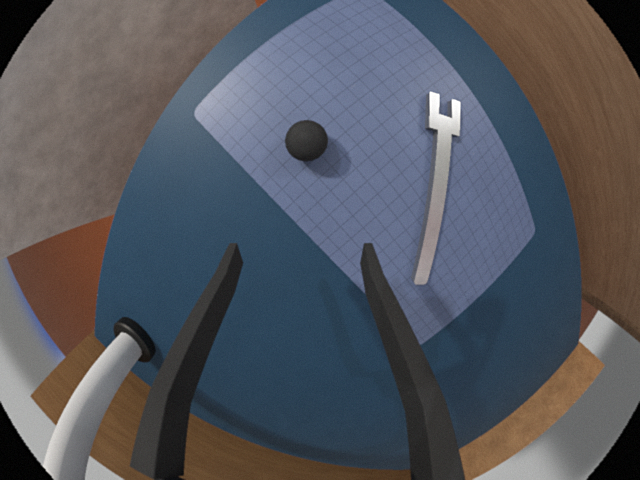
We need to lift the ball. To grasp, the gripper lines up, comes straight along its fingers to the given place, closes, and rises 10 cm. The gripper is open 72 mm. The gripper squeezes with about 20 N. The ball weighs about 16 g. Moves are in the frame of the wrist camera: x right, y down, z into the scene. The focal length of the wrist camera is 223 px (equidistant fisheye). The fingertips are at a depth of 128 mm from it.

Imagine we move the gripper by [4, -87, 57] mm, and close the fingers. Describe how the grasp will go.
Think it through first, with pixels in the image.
Open fingertips: [271, 151] and [352, 150]
Their height above the table: 16 mm
Way in: clear.
The fingers overlap it by 17 mm from their tips.
Width at the pads: 36 mm
Once gripped, the pads press on it about 10° from head-on.
Weight: about 16 g
Center of mass: [306, 140]
The pads can hold that.
Answer: It's held firmly, and lifts cleanly.

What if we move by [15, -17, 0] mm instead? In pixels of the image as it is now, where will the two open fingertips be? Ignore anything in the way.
[263, 225] and [385, 225]

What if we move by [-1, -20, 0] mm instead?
[238, 219] and [359, 218]

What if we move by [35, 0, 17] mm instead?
[301, 252] and [406, 251]

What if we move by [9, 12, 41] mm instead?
[269, 265] and [362, 265]
